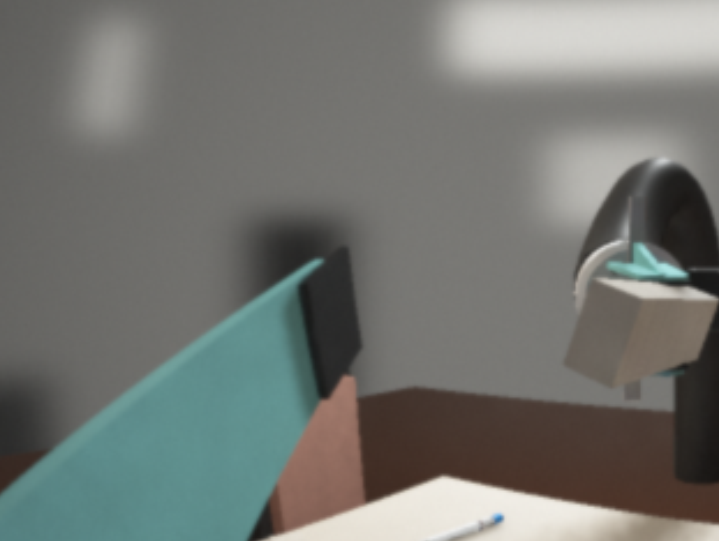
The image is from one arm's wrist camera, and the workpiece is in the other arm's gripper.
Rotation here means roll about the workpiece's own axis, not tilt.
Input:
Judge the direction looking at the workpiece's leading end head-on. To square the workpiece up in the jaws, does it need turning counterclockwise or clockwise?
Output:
Counterclockwise
